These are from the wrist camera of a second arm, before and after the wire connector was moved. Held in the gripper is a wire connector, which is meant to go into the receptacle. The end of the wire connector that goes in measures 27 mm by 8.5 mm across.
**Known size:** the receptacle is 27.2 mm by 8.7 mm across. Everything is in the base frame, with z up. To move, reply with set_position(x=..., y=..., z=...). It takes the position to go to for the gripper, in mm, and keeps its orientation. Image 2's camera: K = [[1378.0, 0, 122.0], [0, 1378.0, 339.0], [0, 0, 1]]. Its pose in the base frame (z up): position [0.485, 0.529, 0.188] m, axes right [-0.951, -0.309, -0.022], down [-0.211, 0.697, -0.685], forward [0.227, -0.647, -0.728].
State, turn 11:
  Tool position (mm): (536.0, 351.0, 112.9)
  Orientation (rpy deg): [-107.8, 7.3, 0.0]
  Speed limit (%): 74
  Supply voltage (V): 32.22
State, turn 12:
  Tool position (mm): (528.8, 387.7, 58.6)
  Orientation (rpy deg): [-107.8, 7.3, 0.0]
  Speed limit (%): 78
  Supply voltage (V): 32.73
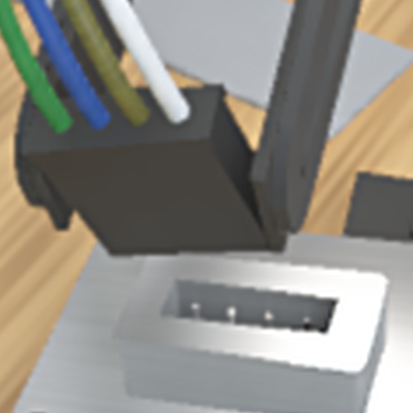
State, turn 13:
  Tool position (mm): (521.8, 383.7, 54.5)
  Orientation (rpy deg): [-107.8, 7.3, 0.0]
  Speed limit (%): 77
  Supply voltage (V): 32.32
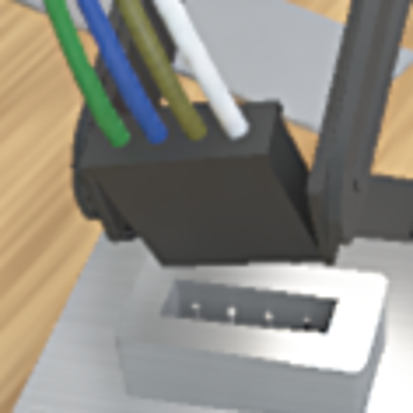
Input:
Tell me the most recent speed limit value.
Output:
77%
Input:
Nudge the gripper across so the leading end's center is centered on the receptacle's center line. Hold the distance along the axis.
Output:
set_position(x=521.2, y=387.5, z=54.6)
